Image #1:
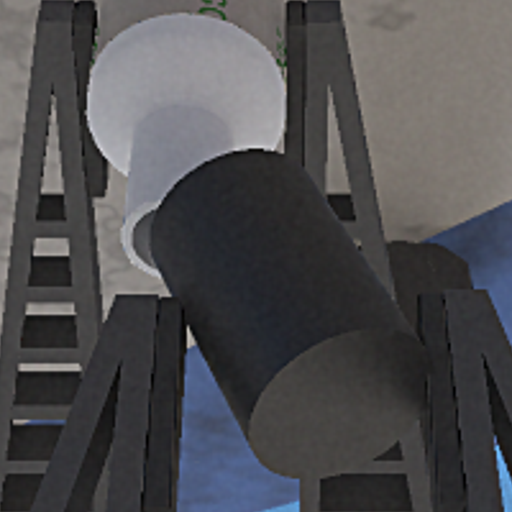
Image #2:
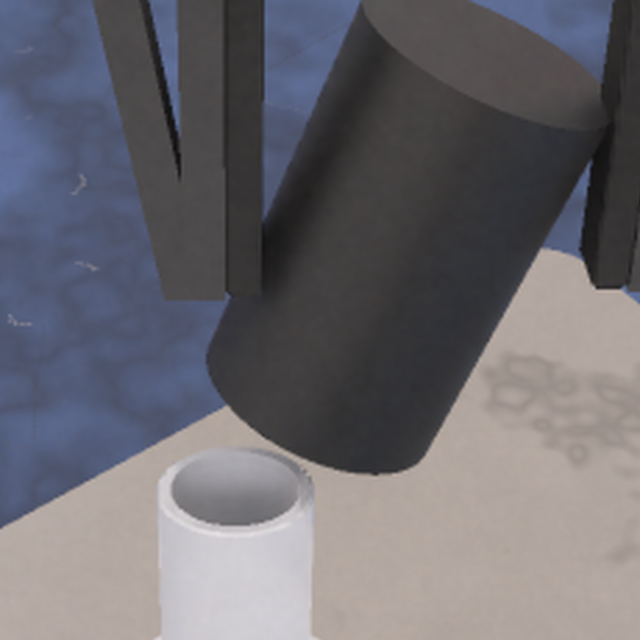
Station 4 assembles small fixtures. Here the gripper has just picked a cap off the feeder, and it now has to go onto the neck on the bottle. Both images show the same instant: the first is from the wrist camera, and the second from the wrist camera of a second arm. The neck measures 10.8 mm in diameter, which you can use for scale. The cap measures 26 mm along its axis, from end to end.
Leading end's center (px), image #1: (232, 220)
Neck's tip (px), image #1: (176, 240)
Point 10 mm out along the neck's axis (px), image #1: (171, 310)
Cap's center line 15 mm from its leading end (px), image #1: (293, 322)
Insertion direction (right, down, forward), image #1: [0.00, -0.64, 0.77]
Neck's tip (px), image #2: (235, 488)
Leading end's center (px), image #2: (317, 400)
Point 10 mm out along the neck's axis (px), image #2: (235, 359)
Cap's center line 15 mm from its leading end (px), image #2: (411, 211)
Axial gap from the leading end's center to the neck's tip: 3.5 mm
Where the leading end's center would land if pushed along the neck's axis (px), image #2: (315, 443)
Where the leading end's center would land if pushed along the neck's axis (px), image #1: (233, 197)
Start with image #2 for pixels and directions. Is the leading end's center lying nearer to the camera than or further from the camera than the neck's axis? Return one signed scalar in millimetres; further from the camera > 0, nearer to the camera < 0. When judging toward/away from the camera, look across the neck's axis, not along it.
5.6
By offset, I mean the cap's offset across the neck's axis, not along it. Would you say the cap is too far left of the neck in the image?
No
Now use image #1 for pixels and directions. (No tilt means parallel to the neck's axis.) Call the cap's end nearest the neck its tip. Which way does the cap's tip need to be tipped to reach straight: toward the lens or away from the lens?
Toward the lens, by 1.7°.
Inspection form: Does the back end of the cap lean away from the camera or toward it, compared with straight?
The back end leans 1.7° toward the camera.
